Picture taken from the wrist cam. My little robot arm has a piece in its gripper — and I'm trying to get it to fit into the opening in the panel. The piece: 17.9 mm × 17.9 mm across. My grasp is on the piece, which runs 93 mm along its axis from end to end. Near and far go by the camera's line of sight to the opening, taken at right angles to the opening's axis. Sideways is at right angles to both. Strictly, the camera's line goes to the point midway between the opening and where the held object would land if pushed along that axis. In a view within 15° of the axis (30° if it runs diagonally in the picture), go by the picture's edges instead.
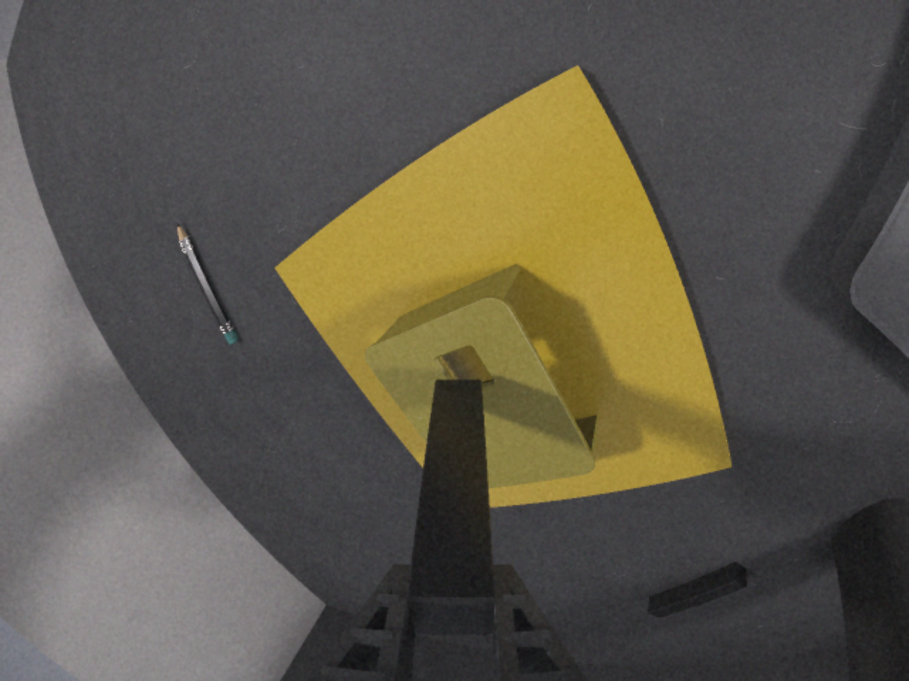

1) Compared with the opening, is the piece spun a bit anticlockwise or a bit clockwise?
clockwise
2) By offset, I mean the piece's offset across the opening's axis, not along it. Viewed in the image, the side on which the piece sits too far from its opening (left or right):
Right
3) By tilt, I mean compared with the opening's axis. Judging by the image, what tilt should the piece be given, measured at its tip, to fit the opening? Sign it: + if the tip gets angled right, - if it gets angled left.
13°
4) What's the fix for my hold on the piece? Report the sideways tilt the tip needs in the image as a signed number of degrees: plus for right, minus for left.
13°
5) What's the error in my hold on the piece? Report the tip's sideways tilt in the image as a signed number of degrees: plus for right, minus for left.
-13°
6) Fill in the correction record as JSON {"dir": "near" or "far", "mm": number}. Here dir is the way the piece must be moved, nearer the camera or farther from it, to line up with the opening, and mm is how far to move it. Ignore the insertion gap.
{"dir": "near", "mm": 3.0}
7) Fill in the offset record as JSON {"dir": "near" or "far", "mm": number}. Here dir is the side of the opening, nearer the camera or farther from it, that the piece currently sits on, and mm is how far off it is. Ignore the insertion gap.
{"dir": "far", "mm": 3.0}
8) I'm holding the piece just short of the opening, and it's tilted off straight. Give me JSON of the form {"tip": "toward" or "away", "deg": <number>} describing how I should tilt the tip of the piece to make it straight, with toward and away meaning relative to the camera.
{"tip": "toward", "deg": 18}
